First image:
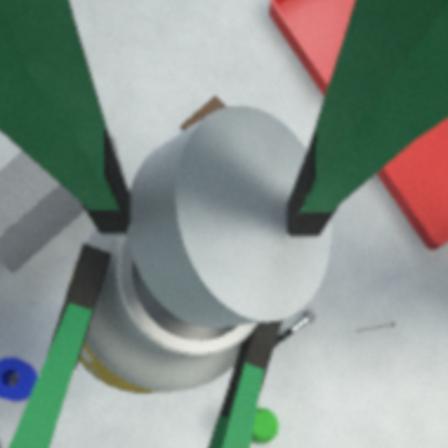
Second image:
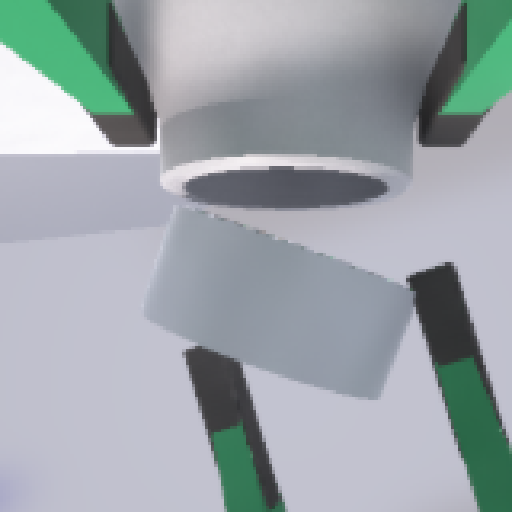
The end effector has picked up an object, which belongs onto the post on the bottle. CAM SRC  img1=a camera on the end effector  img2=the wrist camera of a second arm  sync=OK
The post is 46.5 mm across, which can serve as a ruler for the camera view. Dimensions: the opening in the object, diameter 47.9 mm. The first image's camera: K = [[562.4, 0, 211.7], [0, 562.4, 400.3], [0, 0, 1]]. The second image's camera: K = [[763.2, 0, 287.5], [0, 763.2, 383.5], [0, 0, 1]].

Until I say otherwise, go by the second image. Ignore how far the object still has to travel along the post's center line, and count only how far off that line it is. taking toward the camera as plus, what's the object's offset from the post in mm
-8.8 mm
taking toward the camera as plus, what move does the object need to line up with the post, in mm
+8.8 mm
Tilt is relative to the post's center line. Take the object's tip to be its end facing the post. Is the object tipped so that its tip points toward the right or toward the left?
Its tip points toward the right.
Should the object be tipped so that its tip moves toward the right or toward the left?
Its tip should move toward the left.
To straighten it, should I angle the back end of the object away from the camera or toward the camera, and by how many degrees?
Toward the camera, 5 degrees
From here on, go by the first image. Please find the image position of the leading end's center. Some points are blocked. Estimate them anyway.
(208, 235)
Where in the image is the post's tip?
(197, 276)
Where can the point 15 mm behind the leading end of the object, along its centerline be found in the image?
(244, 222)
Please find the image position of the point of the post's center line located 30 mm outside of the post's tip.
(232, 249)
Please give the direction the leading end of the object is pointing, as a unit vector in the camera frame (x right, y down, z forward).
[-0.62, -0.02, 0.79]
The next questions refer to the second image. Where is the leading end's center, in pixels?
(298, 250)
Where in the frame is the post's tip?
(286, 190)
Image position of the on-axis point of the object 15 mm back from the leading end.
(272, 321)
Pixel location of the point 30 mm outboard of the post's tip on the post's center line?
(284, 351)
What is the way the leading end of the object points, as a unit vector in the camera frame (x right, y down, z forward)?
[0.34, -0.93, -0.13]
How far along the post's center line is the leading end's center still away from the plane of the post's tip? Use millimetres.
10.0 mm
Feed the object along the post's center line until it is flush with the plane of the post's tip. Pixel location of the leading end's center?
(298, 199)
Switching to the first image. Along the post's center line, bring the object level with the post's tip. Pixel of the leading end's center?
(197, 244)
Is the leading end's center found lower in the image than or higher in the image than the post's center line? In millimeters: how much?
Higher, 9.1 mm
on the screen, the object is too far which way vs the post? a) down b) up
b
